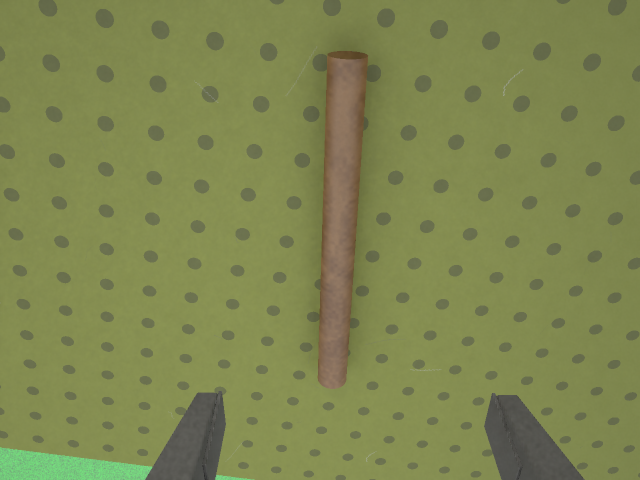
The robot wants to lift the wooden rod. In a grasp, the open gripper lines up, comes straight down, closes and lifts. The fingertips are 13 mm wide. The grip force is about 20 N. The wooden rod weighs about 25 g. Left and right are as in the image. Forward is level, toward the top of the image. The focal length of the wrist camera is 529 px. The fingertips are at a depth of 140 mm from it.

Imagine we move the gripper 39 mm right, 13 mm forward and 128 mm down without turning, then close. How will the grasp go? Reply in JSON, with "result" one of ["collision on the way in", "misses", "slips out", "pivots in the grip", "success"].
{"result": "collision on the way in"}

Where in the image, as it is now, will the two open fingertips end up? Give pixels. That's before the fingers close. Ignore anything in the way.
(350, 172) and (502, 173)

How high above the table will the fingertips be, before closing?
11 mm

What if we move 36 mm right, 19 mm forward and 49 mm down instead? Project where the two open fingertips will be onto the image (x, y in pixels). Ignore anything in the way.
(352, 249) and (566, 251)

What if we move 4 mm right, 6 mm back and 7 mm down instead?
(243, 402) and (490, 404)

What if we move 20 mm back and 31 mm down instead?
(244, 377) and (453, 379)
